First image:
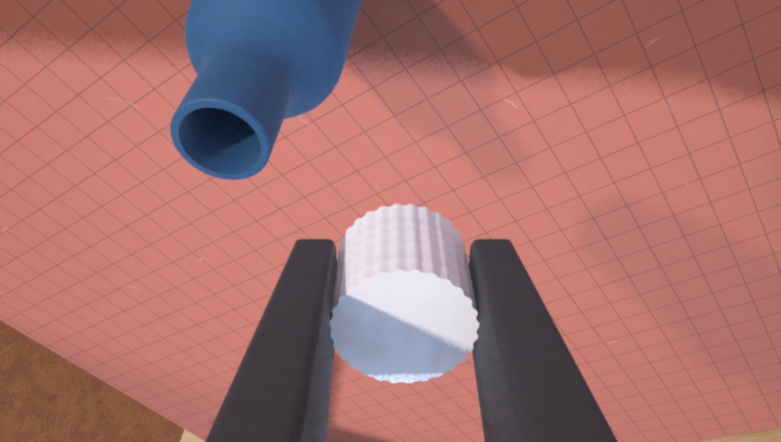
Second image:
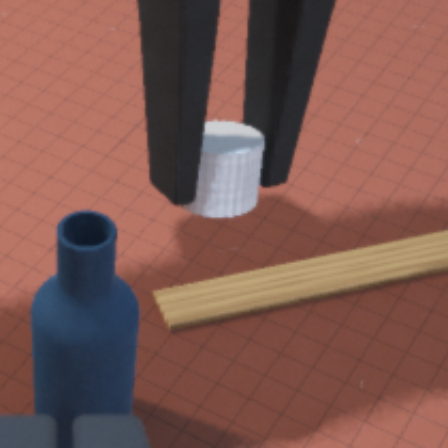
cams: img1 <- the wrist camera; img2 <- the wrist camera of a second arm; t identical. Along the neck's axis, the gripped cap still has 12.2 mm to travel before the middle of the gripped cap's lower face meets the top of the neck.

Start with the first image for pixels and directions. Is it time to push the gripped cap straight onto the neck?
Not yet. Swing the gripped cap's back end 13° farther from the camera, pivoting on its leading end. Move the gripped cap 37 mm left and 5 mm closer to the camera. Then push it straight on.
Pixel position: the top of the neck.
[220, 142]
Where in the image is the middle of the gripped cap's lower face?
[402, 259]
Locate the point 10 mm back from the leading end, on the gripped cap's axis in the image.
[403, 293]
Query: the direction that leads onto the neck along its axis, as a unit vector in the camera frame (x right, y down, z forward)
[0.09, -0.69, 0.71]
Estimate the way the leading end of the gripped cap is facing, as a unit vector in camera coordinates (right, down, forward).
[0.00, -0.52, 0.85]
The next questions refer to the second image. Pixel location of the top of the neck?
[86, 229]
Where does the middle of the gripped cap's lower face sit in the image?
[216, 198]
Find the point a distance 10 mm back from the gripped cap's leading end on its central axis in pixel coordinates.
[219, 167]
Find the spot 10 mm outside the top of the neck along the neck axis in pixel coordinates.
[87, 204]
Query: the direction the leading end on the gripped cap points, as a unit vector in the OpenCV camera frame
[0.02, 0.80, 0.60]
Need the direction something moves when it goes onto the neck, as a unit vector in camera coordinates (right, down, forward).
[0.02, 0.64, 0.77]
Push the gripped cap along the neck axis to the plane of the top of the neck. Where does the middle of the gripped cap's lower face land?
[211, 230]
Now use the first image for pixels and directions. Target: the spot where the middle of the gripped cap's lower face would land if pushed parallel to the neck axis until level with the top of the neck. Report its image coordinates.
[406, 212]
